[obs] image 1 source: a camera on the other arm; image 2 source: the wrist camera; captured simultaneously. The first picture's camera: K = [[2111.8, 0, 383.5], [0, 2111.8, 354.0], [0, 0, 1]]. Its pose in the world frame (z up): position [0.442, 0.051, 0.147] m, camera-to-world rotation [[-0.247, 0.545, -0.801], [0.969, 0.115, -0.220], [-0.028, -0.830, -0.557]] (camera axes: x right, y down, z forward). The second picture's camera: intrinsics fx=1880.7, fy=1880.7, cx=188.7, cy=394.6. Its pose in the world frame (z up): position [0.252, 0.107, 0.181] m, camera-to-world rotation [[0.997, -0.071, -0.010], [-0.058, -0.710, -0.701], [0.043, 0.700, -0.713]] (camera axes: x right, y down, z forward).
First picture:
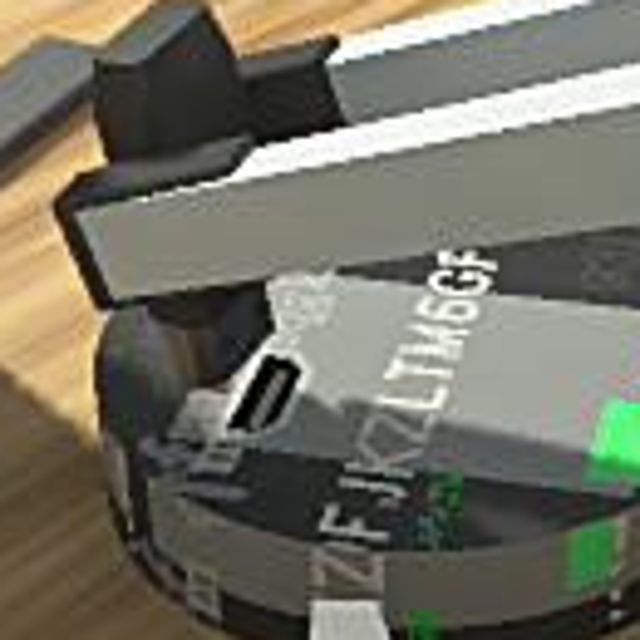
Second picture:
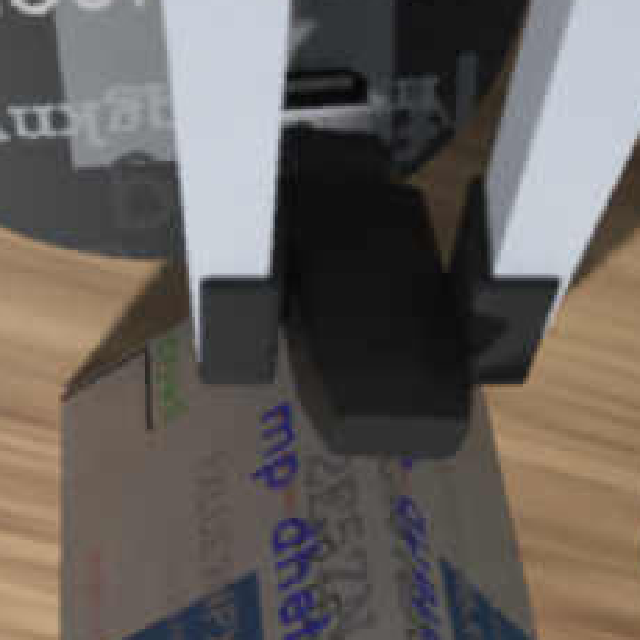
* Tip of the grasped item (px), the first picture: (235, 354)
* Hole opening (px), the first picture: (267, 394)
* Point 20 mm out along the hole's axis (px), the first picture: (256, 235)
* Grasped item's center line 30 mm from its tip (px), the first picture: (172, 111)
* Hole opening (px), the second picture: (300, 89)
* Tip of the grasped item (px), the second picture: (326, 142)
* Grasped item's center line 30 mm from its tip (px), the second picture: (379, 361)
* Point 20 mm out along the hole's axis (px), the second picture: (317, 208)
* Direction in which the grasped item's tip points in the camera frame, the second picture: [-0.13, -0.78, 0.62]
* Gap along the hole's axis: 6.2 mm
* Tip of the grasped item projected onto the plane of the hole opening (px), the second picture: (320, 107)
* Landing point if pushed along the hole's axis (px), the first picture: (239, 402)

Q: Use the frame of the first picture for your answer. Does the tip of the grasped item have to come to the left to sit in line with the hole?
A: No

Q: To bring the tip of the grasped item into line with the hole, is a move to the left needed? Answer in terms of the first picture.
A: No

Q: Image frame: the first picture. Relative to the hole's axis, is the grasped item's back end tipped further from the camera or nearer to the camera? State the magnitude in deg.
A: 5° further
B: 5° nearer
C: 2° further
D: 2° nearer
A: D

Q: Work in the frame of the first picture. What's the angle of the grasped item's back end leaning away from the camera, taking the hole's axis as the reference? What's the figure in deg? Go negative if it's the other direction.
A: -2

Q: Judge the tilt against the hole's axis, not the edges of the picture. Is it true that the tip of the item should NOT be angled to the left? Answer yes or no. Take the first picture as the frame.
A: no

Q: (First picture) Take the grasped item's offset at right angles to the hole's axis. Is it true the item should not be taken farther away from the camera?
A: No

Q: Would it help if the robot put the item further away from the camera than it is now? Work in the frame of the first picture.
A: Yes

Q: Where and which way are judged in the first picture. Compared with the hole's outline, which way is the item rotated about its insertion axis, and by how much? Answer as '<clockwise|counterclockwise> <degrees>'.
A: clockwise 16
